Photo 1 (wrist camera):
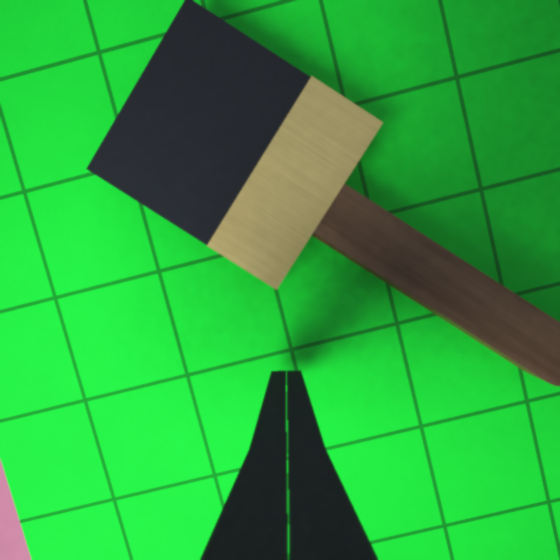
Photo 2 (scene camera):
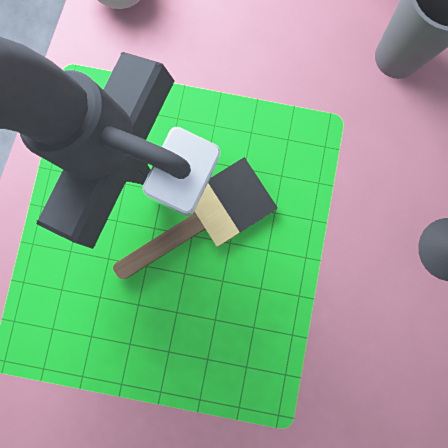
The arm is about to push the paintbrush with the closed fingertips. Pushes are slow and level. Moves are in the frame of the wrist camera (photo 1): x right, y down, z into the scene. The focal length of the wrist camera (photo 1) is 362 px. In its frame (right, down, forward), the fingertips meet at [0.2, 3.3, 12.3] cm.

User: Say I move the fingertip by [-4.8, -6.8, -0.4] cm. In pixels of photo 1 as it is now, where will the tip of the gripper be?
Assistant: [139, 173]

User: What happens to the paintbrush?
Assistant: It slides, and turns clockwise by about 10° (seen from above).
